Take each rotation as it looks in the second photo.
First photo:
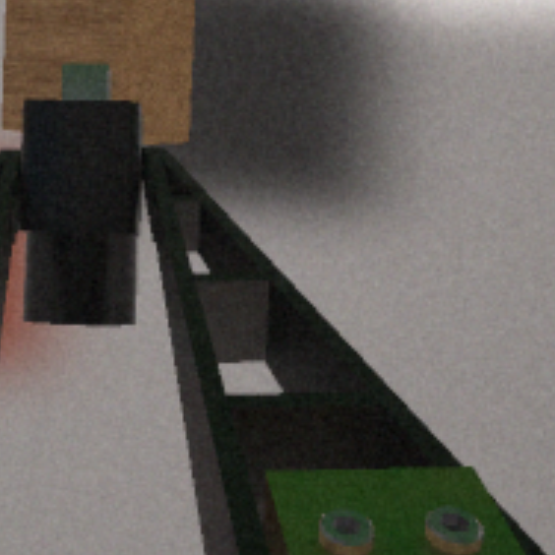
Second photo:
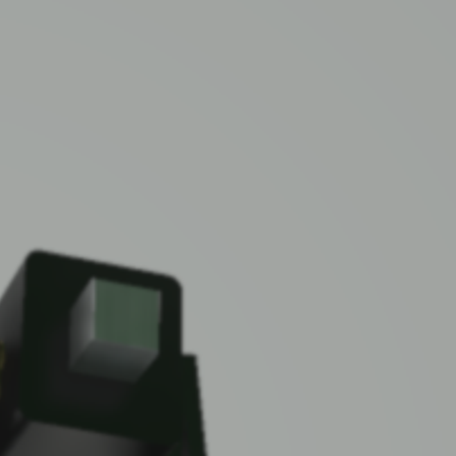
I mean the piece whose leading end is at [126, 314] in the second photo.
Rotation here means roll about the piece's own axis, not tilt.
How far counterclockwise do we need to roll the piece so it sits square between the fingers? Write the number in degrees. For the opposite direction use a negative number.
4.6
